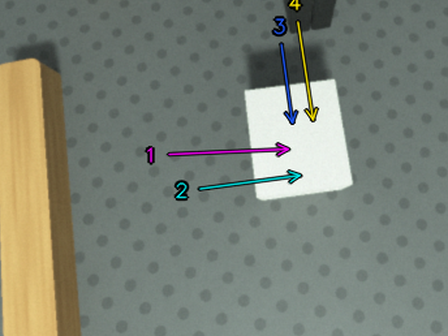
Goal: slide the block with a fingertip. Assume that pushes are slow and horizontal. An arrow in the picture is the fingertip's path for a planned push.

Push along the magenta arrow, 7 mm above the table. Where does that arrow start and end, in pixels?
From (168, 154) to (288, 149)

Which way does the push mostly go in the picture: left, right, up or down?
right

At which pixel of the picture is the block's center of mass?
(296, 143)

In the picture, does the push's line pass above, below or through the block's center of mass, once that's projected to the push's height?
Through it

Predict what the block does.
It slides along with almost no turn.
